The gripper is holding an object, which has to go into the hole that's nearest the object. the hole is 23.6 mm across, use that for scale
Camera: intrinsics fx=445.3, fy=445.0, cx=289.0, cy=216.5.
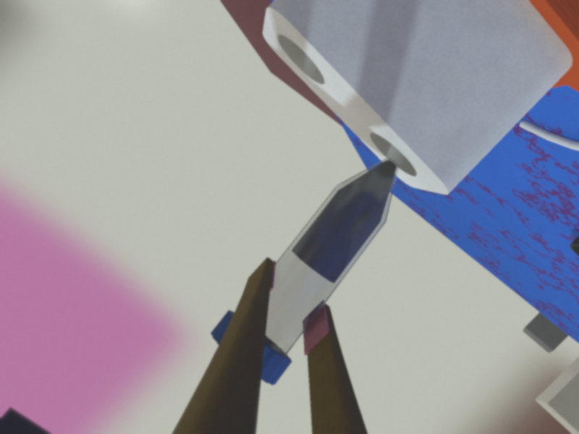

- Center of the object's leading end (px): [392, 162]
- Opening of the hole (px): [392, 154]
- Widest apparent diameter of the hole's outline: 63 px
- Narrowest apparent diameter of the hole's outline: 14 px
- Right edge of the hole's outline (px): [415, 176]
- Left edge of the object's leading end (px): [386, 158]
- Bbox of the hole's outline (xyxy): [369, 132, 416, 176]
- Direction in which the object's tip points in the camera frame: [0.61, -0.77, 0.15]
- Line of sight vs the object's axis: 68°
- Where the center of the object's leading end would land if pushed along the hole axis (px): [396, 158]
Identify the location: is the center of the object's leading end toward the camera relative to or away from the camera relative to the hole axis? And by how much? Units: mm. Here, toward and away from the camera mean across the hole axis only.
1.5 mm away
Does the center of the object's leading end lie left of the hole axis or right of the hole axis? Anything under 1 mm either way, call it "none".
Right
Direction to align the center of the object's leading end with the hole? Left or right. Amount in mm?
2.0 mm left
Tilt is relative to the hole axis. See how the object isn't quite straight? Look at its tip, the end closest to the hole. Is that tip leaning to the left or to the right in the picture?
Left
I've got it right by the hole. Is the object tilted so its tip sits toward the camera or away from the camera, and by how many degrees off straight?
Tip away from the camera, 11°
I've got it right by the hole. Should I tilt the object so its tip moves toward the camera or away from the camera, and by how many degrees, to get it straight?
Tip toward the camera, 11°
